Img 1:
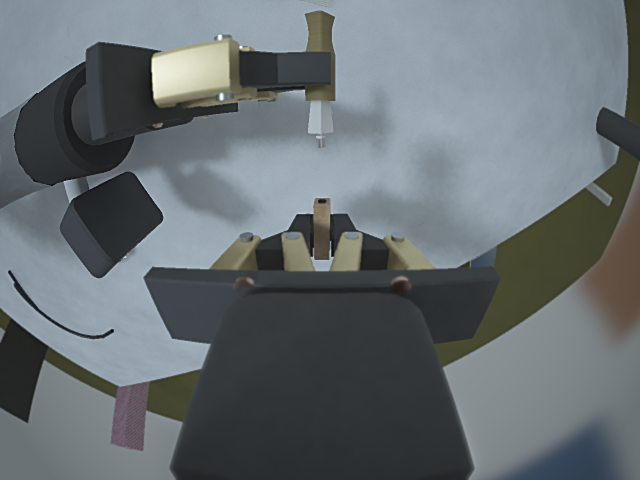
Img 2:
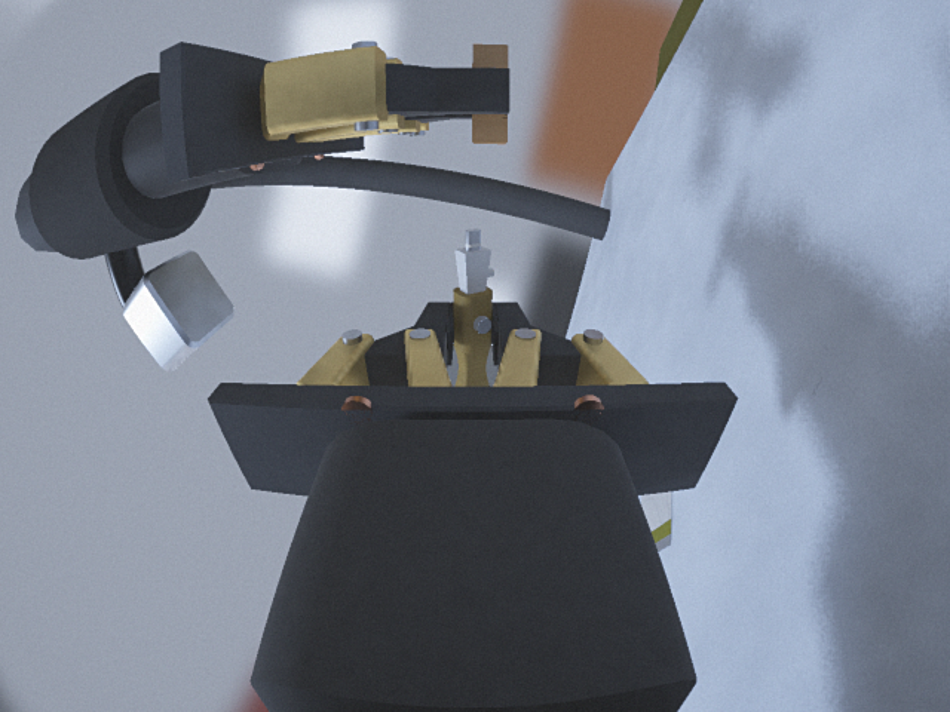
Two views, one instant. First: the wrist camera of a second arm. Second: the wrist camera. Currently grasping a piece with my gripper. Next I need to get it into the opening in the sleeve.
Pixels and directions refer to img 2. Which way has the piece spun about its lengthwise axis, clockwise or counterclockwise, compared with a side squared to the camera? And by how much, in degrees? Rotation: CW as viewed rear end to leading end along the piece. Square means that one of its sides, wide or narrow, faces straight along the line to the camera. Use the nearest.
Hard to tell from this view: probably between 59° clockwise and 17° clockwise. A closer look or another angle would help.
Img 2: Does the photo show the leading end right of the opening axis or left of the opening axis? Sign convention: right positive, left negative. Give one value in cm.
-0.4
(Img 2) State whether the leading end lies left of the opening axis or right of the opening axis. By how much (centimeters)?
left, 0.4 cm
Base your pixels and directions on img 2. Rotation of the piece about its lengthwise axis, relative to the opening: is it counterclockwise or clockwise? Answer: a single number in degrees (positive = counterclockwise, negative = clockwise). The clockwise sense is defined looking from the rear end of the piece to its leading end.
-31
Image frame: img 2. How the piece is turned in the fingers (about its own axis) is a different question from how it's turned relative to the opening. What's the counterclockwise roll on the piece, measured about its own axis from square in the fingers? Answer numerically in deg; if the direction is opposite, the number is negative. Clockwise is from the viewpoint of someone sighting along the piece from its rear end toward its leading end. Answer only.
-31
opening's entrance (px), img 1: [322, 201]
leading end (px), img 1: [320, 147]
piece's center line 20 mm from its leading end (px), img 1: [320, 88]
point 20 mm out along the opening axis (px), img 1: [321, 148]
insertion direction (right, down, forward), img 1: [0.01, 0.87, 0.49]
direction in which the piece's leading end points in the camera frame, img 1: [0.01, 0.87, 0.49]
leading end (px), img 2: [473, 229]
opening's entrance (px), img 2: [489, 143]
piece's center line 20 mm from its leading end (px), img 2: [472, 304]
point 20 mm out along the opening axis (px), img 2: [488, 225]
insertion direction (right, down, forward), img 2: [0.01, -0.86, -0.51]
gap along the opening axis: 2.1 cm
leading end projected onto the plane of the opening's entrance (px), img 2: [473, 143]
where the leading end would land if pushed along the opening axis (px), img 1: [321, 204]
